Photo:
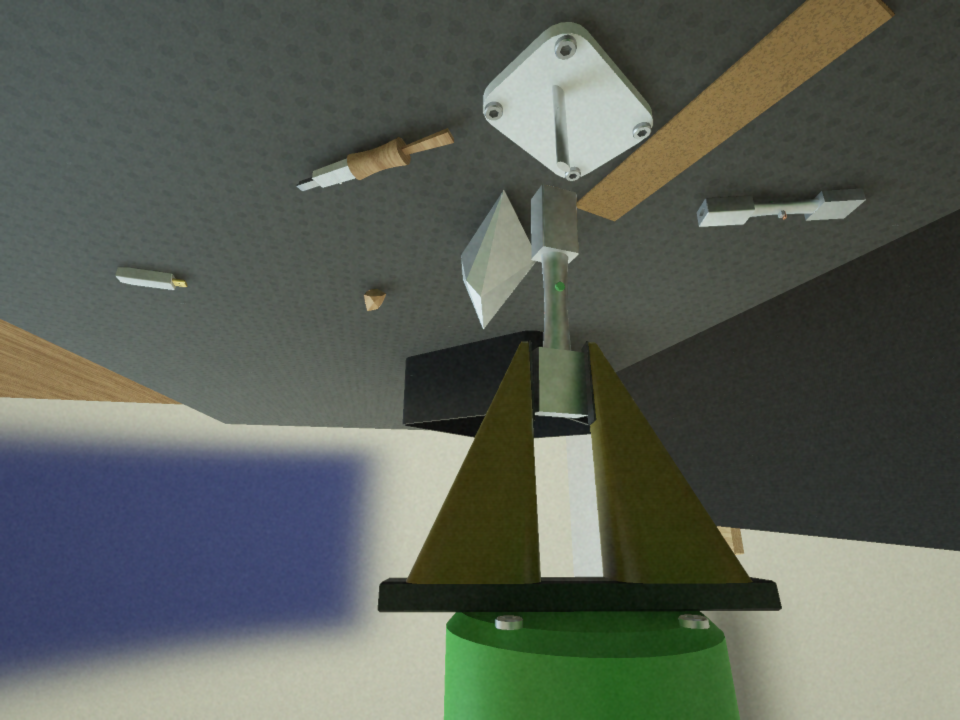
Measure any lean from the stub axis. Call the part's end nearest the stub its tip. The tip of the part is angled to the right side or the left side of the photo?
It is angled to the right side.
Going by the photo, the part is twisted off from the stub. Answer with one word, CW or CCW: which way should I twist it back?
CW
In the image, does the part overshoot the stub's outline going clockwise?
No.
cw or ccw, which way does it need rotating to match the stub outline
cw
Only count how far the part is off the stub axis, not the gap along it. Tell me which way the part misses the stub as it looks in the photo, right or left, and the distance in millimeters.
Left, 3.8 millimeters
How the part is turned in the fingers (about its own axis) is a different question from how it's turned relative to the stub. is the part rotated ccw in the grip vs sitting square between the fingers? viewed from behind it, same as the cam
no
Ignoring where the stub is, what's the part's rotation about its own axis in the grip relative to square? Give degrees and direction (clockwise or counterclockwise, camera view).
17° clockwise
